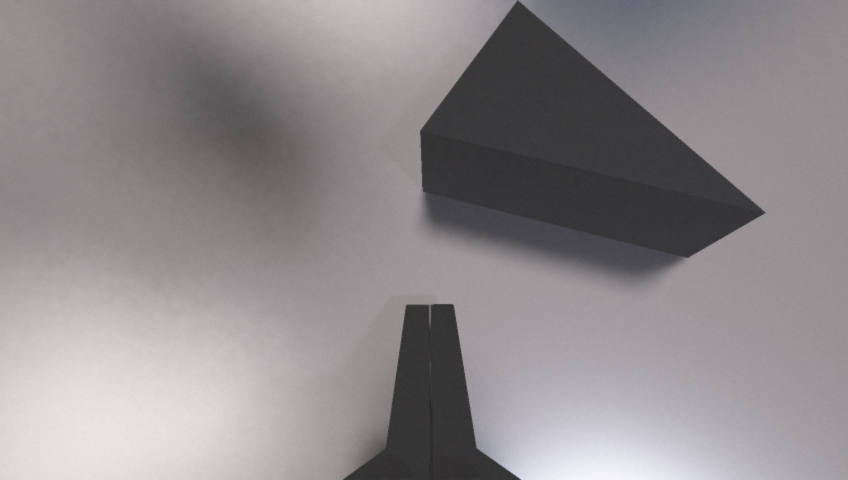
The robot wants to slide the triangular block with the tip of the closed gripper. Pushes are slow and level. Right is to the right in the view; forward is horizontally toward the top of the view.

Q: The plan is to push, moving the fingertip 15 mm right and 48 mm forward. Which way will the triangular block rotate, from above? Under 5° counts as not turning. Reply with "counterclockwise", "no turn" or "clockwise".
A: clockwise

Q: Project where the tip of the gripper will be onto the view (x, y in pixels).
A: (479, 157)

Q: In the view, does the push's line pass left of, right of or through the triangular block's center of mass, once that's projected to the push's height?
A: Left of it
